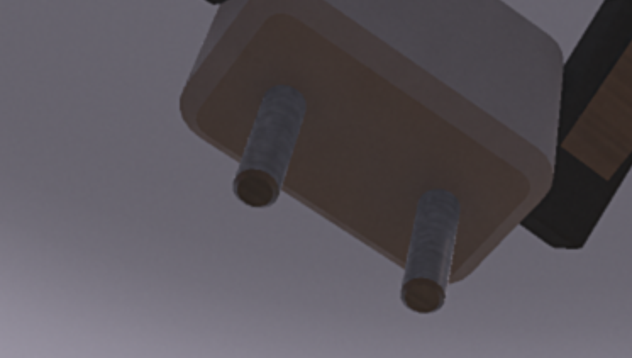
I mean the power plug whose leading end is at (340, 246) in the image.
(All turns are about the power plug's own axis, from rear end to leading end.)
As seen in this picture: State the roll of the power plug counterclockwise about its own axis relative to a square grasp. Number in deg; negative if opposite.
2
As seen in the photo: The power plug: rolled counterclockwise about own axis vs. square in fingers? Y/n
Yes
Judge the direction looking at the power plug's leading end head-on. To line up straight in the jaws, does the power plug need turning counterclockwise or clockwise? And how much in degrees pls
Clockwise, 2°
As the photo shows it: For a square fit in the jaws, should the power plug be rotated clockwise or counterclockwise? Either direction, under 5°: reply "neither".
neither
